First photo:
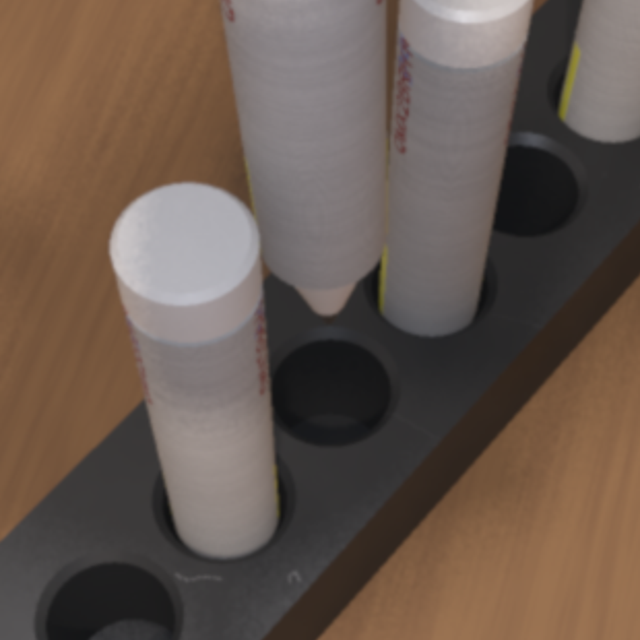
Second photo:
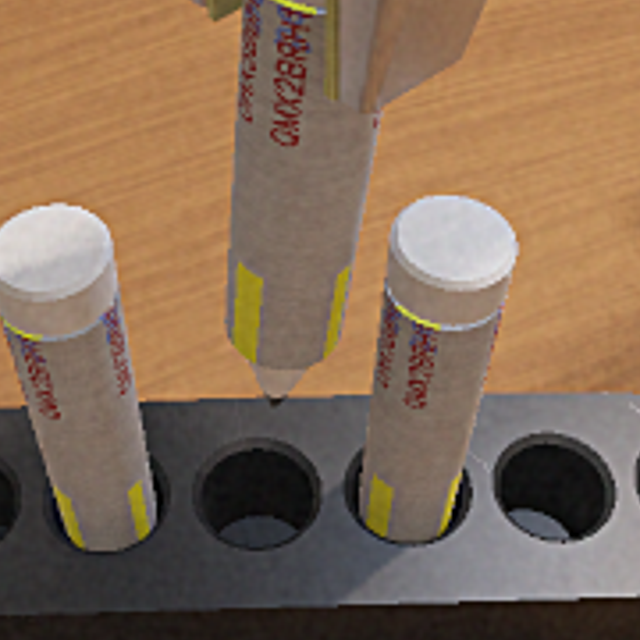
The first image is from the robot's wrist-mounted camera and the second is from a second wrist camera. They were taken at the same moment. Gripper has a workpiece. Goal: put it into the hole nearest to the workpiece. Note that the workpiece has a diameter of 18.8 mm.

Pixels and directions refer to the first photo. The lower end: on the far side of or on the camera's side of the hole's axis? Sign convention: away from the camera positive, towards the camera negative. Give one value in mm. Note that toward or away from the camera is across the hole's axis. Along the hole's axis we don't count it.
-4

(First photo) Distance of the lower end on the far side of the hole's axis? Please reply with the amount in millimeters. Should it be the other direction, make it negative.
-4

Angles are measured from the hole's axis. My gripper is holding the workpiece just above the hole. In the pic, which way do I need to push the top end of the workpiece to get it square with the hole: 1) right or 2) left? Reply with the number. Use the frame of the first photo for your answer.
1

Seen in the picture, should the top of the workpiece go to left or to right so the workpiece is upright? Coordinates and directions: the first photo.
right

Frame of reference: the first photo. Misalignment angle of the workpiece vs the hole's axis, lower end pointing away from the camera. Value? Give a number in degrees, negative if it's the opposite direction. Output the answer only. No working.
3

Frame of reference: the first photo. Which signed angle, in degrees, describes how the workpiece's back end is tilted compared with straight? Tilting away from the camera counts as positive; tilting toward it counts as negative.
-3°

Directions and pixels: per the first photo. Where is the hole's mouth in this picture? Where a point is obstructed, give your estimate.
(330, 385)

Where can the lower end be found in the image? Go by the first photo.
(328, 319)

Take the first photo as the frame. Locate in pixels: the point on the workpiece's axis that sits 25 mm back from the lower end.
(321, 228)

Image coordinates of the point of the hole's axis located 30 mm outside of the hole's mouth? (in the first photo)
(331, 289)

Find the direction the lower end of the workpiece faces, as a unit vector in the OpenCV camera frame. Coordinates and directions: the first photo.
[0.07, 0.36, 0.93]

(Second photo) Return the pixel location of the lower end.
(274, 402)

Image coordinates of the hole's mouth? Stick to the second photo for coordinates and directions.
(257, 492)

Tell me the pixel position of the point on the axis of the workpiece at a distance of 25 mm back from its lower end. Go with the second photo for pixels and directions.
(284, 316)

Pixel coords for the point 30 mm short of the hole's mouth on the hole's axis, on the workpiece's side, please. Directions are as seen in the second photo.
(254, 406)

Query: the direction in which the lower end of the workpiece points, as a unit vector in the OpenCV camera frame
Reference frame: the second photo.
[-0.09, 0.41, 0.91]

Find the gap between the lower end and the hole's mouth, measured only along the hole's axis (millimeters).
28

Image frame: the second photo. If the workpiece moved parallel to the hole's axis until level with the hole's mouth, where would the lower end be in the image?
(274, 482)

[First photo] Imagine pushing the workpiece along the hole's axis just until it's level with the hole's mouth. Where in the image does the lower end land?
(328, 405)

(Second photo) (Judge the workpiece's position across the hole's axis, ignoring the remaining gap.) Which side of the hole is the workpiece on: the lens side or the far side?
the far side

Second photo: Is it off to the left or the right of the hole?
right

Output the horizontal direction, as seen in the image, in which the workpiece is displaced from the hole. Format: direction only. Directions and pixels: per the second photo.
right
